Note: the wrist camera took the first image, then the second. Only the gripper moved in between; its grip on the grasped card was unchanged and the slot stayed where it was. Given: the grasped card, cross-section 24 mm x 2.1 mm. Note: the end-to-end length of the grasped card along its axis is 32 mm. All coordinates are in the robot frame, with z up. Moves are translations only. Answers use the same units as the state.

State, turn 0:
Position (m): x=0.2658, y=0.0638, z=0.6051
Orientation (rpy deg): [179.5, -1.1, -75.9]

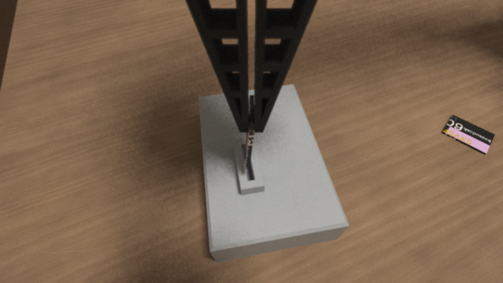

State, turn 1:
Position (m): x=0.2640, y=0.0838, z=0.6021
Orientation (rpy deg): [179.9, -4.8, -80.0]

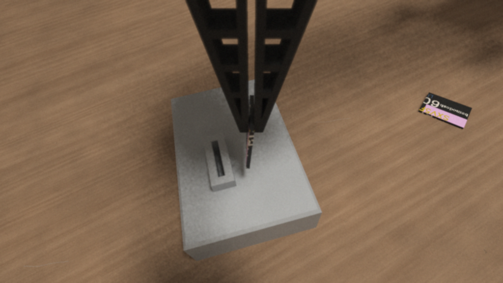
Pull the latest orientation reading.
[179.9, -4.8, -80.0]
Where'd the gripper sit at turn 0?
x=0.2658, y=0.0638, z=0.6051
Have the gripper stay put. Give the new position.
x=0.2640, y=0.0838, z=0.6021
